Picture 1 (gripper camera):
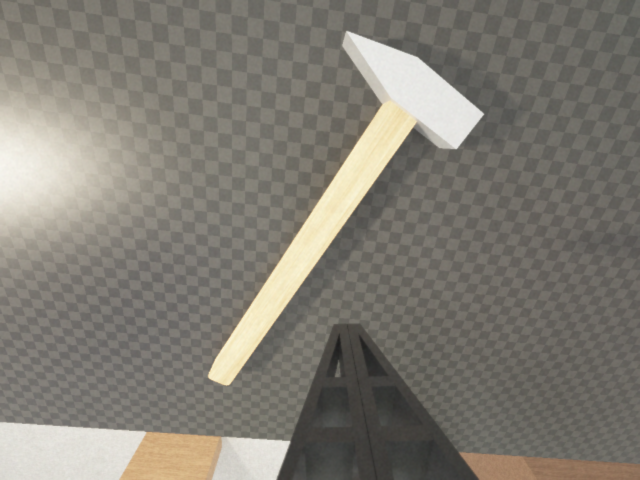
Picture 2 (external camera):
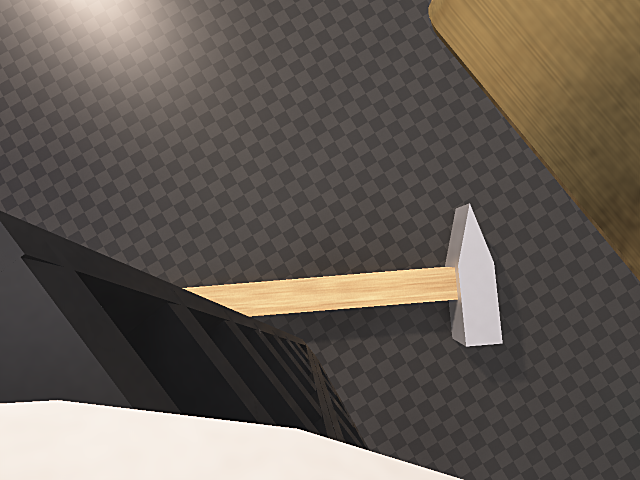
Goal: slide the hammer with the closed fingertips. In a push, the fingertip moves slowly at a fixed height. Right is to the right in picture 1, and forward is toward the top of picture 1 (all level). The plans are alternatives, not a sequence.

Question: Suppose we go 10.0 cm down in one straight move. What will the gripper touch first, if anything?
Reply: The hammer

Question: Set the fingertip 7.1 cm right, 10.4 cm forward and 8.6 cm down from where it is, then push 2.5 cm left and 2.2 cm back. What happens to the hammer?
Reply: It slides along with almost no turn.

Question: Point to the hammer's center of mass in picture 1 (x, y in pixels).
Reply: (392, 130)
